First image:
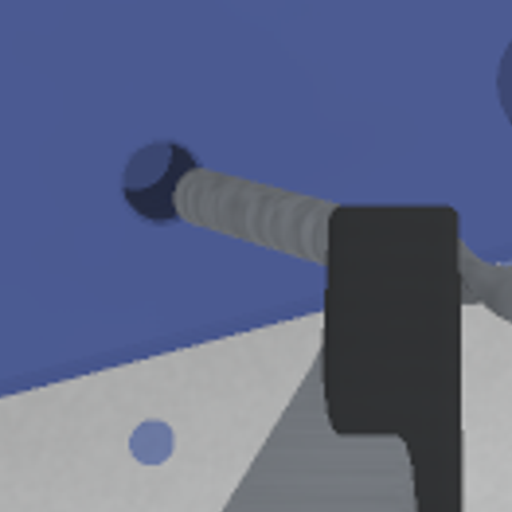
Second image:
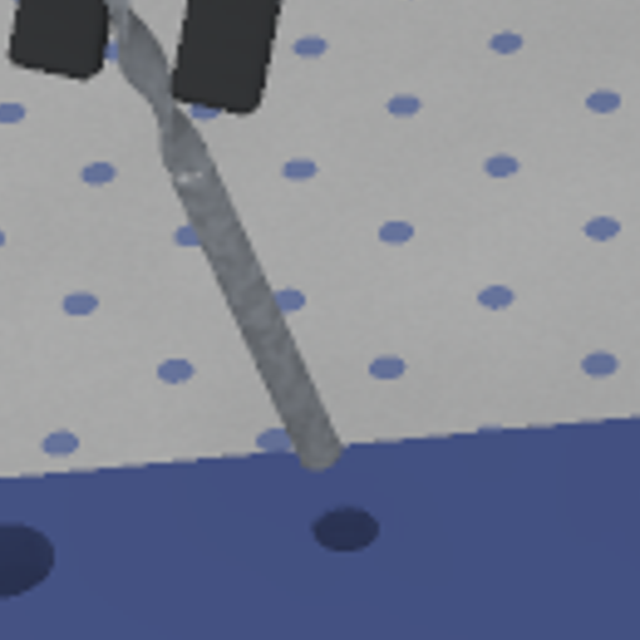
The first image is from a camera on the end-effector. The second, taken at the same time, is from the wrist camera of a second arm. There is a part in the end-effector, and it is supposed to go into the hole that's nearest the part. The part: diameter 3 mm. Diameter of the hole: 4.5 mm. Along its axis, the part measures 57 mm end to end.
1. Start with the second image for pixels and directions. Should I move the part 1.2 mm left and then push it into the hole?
No. That move goes the wrong way. Swing the part's back end 15.3 degrees right and 3.1 degrees closer to the camera, pivoting on its leading end. Shift the part 1.2 mm right. Then push it straight in.
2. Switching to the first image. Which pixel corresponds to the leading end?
(197, 195)
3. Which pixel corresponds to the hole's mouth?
(161, 181)
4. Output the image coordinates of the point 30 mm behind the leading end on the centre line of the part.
(458, 271)
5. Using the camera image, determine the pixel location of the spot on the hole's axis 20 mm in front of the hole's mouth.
(207, 231)
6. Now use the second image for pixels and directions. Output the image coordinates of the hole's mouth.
(346, 527)
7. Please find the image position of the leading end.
(323, 458)
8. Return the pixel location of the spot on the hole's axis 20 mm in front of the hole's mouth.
(327, 306)
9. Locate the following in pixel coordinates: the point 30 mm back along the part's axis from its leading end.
(168, 118)
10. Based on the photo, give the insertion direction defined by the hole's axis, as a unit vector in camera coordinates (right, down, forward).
[0.05, 0.70, 0.71]
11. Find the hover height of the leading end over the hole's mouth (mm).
6.3 mm
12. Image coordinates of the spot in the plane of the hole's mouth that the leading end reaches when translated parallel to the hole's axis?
(329, 525)
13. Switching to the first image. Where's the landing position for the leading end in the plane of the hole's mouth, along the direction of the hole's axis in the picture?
(183, 181)
